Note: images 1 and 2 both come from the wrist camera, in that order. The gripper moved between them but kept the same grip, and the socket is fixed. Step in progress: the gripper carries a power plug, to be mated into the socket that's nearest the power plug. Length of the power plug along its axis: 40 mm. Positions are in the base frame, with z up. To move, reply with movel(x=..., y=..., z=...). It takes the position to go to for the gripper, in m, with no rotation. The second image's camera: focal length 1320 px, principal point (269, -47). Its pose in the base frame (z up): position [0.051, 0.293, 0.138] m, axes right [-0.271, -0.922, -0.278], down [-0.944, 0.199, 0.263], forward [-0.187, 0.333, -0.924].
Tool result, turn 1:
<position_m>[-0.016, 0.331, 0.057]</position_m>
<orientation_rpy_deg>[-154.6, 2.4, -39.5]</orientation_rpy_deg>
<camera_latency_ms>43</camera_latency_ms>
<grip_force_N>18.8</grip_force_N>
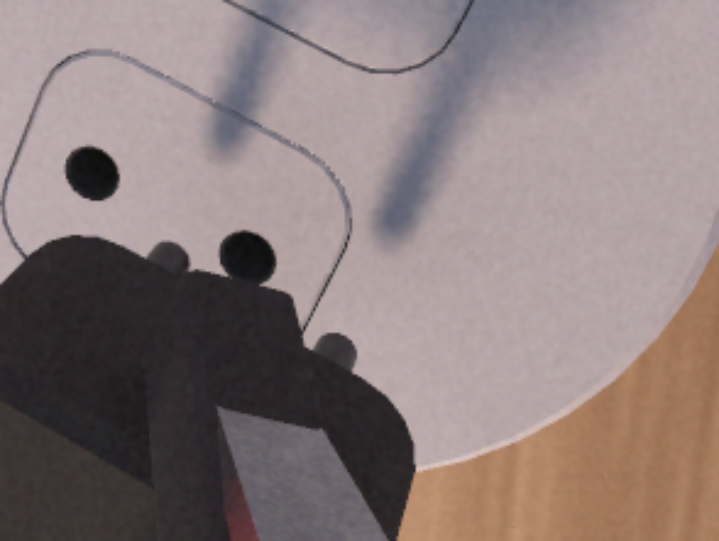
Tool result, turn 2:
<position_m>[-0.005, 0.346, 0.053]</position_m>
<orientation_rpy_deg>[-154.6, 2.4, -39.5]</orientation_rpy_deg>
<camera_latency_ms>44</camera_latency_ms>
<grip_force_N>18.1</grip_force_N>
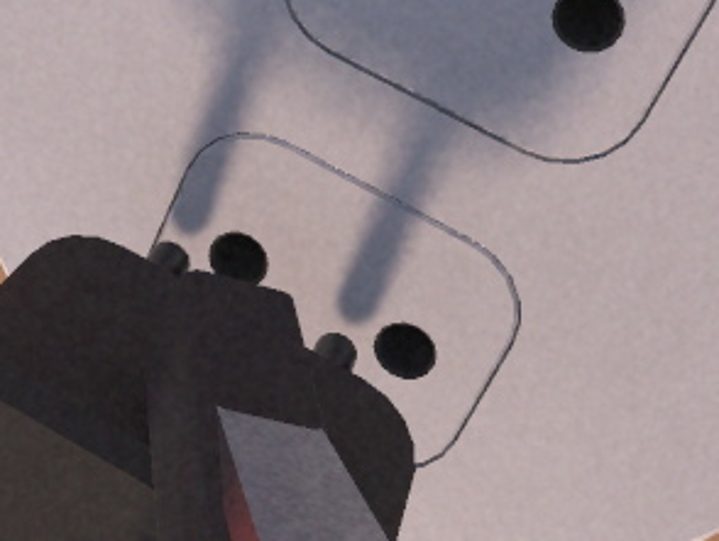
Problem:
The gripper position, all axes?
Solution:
[-0.005, 0.346, 0.053]
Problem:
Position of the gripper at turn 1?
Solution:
[-0.016, 0.331, 0.057]
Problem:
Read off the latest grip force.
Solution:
18.1 N
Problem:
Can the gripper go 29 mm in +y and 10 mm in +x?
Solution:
movel(x=0.005, y=0.375, z=0.053)
